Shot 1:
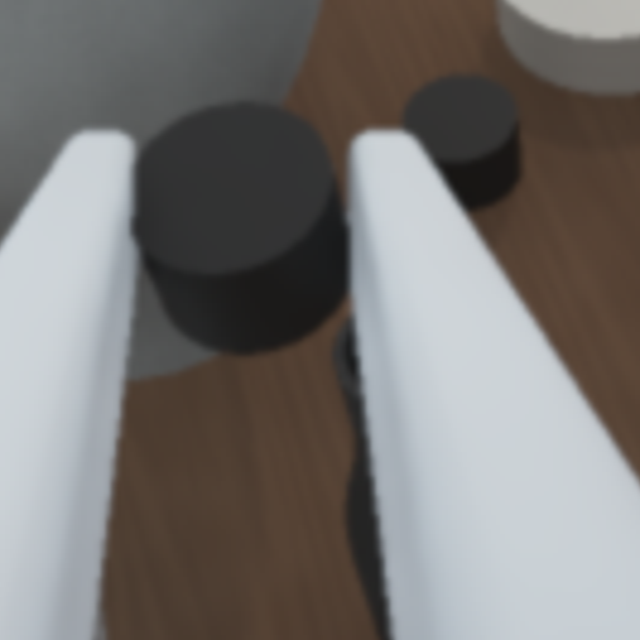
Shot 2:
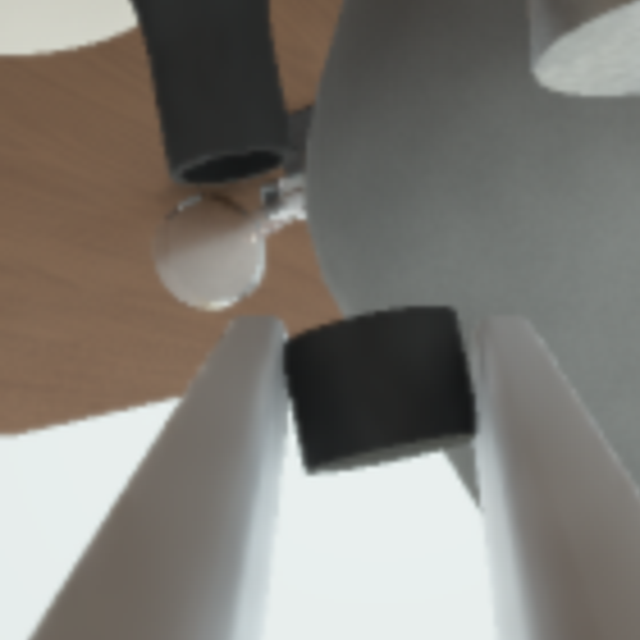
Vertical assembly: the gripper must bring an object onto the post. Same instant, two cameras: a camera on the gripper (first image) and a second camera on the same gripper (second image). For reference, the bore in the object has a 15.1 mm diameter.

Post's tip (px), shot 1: (399, 347)
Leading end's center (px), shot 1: (257, 270)
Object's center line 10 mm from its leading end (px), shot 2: (386, 419)
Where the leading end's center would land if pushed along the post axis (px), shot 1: (295, 390)
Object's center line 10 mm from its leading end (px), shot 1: (235, 210)
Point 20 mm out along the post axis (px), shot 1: (372, 234)
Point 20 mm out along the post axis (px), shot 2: (265, 340)

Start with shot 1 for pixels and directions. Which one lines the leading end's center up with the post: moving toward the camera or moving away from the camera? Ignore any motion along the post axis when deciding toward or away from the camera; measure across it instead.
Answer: Away

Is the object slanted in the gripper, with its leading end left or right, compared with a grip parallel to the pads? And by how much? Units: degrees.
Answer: Right, 11.9°

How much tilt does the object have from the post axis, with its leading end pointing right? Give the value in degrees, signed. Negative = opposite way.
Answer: 0.9
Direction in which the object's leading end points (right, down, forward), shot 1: [0.21, 0.60, 0.77]
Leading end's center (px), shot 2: (367, 329)
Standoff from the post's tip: 2.15 cm
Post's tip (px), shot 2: (232, 167)
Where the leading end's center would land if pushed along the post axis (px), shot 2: (329, 139)

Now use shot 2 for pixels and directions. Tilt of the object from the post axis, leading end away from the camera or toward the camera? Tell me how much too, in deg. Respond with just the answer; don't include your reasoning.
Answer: Away, 1.5°
